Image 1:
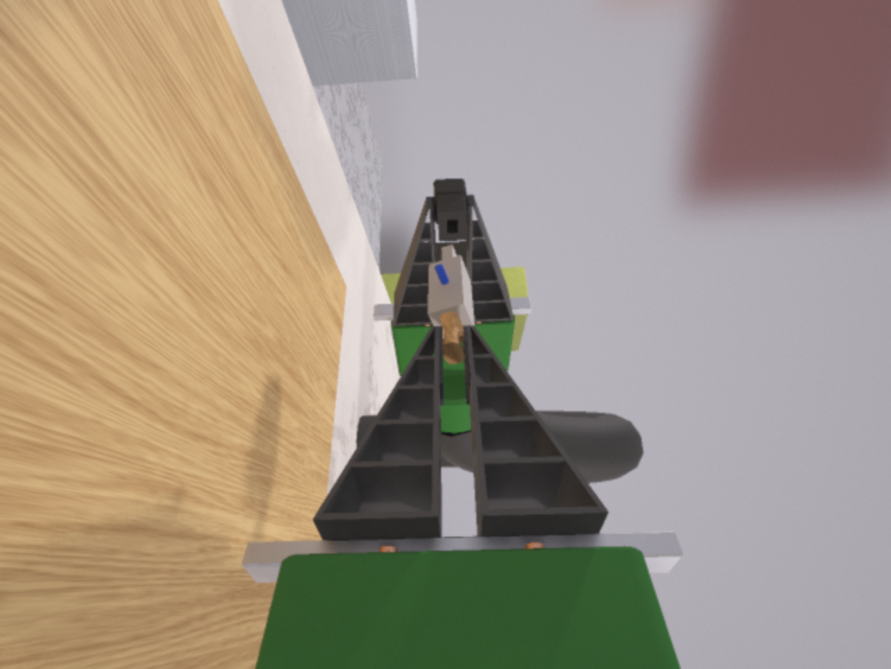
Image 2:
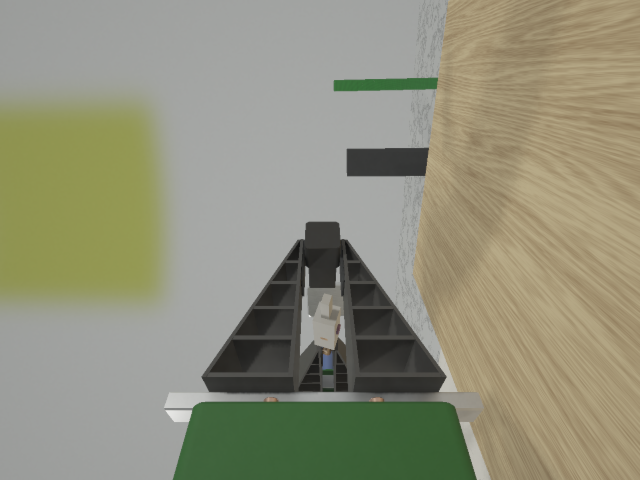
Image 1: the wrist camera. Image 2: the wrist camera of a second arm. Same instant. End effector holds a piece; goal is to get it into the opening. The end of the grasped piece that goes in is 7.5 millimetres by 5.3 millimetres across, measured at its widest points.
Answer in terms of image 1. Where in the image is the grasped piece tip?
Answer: (449, 252)

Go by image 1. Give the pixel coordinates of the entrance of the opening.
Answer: (452, 226)

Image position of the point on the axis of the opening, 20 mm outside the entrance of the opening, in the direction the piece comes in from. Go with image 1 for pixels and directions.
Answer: (454, 248)

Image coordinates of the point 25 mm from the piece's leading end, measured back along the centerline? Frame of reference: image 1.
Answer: (450, 282)

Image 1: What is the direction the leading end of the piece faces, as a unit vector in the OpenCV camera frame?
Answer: [-0.01, -0.67, 0.74]

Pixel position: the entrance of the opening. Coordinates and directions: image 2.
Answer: (322, 276)

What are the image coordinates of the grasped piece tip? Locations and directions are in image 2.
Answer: (326, 299)

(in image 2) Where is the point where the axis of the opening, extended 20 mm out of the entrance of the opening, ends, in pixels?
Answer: (322, 296)

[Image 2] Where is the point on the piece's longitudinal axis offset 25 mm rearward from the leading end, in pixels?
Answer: (326, 319)

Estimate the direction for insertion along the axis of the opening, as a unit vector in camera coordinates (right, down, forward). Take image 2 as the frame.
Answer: [0.00, -0.71, -0.70]

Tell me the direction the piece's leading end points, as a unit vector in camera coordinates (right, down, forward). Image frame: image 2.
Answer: [-0.03, -0.68, -0.73]

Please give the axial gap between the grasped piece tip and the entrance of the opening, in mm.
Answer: 19.4

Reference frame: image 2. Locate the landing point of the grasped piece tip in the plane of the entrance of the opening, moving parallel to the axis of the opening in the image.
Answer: (326, 279)

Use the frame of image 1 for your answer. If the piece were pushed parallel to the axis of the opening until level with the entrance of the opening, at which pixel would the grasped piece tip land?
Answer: (447, 230)

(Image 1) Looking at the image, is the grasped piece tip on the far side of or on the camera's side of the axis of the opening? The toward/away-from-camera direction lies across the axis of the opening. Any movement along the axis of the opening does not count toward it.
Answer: far side

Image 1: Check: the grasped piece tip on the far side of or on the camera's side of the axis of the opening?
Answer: far side

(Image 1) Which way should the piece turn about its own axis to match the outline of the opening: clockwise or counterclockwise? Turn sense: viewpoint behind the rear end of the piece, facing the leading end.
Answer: clockwise

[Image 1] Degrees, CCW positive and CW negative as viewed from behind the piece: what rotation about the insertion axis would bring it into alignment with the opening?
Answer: -17.7°

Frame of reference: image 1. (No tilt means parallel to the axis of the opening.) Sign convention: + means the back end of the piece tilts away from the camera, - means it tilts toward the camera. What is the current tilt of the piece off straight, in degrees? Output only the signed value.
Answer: -2.4

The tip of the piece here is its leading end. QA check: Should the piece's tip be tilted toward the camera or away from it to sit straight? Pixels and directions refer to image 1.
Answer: The tip should be tilted 2.4° toward the camera.

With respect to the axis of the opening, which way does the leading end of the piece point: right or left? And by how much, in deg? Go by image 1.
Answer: 1.4° right

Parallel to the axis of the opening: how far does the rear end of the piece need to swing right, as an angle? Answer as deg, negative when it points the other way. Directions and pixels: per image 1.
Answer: 1.4

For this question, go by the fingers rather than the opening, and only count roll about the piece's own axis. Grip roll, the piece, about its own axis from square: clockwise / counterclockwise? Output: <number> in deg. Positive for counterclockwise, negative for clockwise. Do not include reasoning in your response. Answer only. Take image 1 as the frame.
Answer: 17.7
